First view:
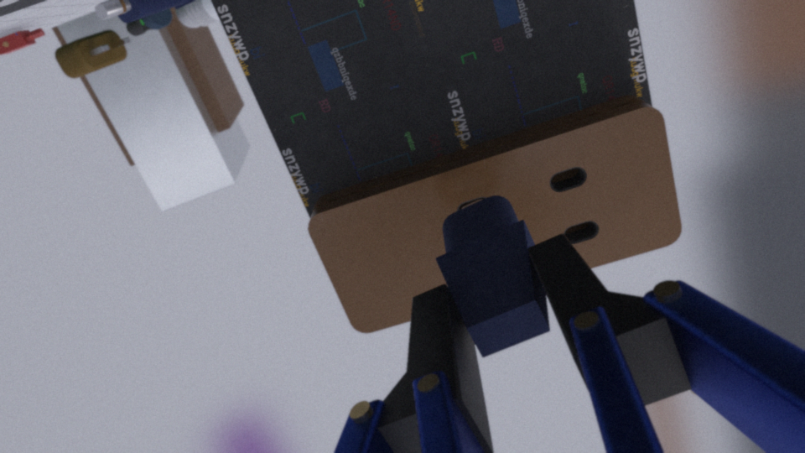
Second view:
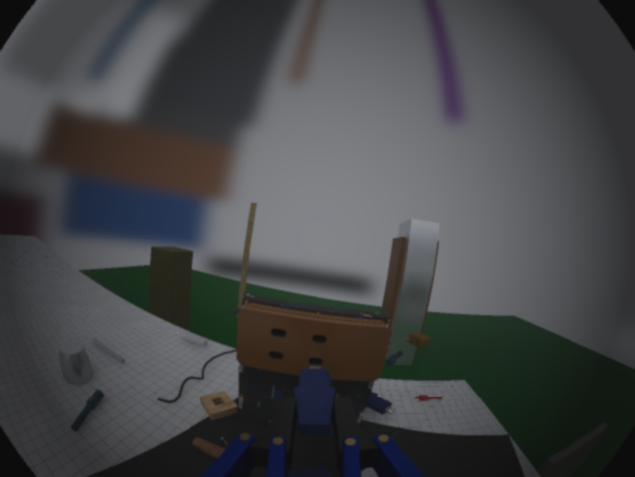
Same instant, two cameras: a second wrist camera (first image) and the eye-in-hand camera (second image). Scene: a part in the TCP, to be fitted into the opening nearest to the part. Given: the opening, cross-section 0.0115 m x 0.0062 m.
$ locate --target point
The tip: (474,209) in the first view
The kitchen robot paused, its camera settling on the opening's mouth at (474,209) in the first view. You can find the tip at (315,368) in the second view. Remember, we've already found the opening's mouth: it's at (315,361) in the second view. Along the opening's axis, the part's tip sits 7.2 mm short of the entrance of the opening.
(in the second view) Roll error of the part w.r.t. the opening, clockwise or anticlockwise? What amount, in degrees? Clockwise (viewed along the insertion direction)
anticlockwise, 7 degrees
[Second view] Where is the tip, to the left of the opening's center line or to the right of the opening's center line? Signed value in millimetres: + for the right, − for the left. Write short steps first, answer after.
Tip at (315,368), opening at (315,361)
Gap along the axis ≈ 7.2 mm
Pushed straight in, it lands at (315,364)
Its miss has a component of 0.6 px to the left
Scale that way ≈ 1.21 px/mm
Offset = 0.6 / 1.21 = 0.5 mm
Answer: -0.5
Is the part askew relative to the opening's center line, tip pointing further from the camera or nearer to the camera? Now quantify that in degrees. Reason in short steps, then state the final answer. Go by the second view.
If it were straight, the part would be seen about 32° from end-on
It's seen about 32° from end-on
Its rear end leans 32 - 32 = 0°
Answer: 0 degrees
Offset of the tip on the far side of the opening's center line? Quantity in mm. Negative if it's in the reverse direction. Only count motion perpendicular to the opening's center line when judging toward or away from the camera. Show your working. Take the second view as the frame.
The second view: tip at (315,368), opening at (315,361)
The first view: tip at (474,209), opening at (474,209)
Let g be the gap along the axis, d the offset away from the second view's camera, and s the offset to the right in the second view
s ≈ -0.5 mm
In the second view it looks 6.2 mm out along the axis: 0.5 g + 0.87 d = 6.2
In the first view it looks 0.2 mm out along the axis: 0.41 g - 0.9 d + 0.15 s = 0.2
Solving: g = 7.2 mm, d = 3.0 mm
Answer: +3.0
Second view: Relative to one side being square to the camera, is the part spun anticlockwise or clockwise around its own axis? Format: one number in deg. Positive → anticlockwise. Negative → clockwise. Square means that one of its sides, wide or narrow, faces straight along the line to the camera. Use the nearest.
0
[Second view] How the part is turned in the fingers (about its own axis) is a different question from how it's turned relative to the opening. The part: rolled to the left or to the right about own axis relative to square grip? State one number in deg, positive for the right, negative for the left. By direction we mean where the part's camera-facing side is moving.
0
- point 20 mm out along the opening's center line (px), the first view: (481,233)
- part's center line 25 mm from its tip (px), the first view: (484,242)
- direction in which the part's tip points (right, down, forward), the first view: [0.00, -0.42, 0.91]
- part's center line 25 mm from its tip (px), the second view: (314,386)
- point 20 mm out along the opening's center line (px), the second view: (315,374)
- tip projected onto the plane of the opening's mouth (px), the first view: (472,201)
